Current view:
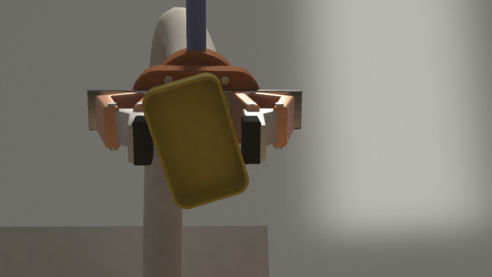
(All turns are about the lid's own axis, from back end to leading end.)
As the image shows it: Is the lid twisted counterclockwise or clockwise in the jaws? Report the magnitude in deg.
16 degrees counterclockwise

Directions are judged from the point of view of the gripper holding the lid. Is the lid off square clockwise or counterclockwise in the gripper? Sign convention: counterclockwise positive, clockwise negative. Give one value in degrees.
-16
